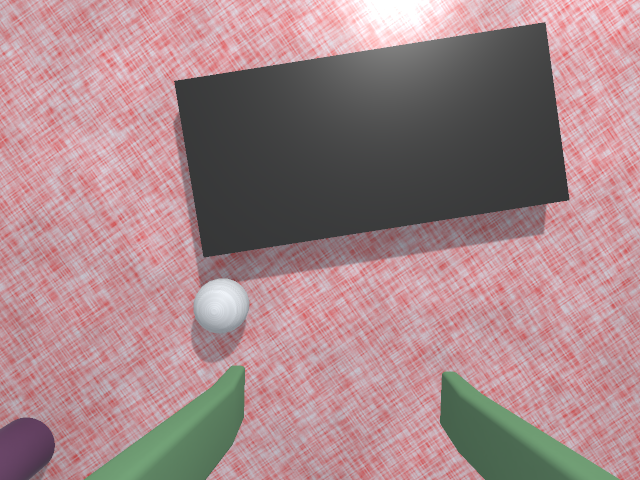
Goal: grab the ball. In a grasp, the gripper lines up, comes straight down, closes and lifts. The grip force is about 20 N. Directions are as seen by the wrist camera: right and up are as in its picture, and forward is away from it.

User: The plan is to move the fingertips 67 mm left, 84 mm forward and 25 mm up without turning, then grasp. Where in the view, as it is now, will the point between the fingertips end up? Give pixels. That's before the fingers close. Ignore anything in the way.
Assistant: [220, 292]

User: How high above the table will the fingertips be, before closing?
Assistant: 9 mm

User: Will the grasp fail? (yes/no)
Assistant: no
